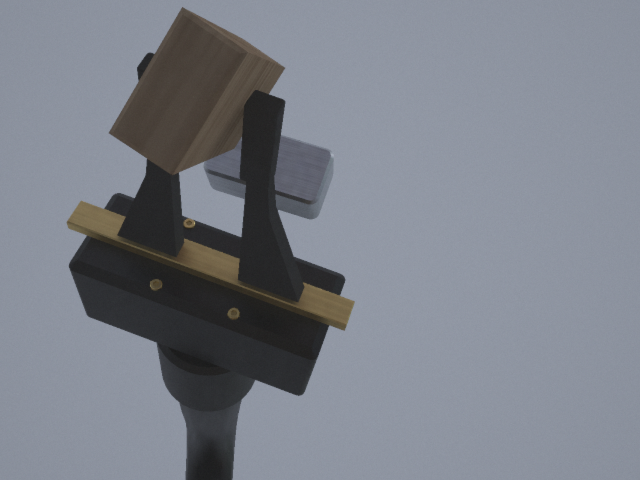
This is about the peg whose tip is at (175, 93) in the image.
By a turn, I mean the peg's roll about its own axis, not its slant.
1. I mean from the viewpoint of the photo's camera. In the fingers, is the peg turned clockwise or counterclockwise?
clockwise
